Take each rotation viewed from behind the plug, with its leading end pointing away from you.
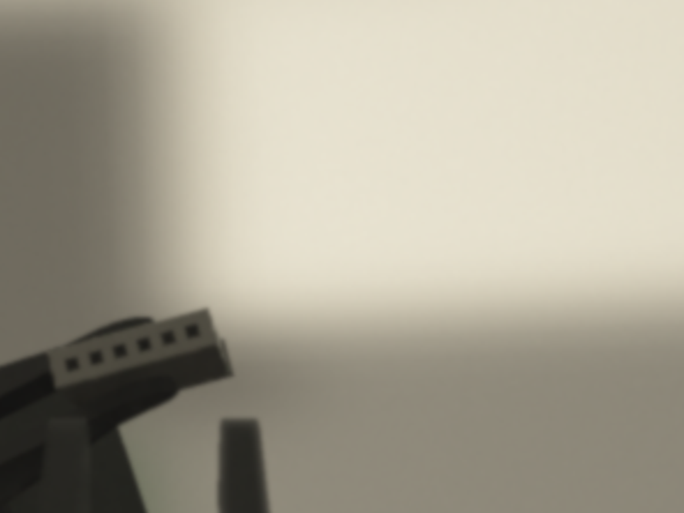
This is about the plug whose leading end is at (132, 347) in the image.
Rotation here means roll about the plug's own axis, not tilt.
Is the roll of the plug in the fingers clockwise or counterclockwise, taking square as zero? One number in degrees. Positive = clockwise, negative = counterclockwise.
-4
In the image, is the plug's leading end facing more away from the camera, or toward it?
toward
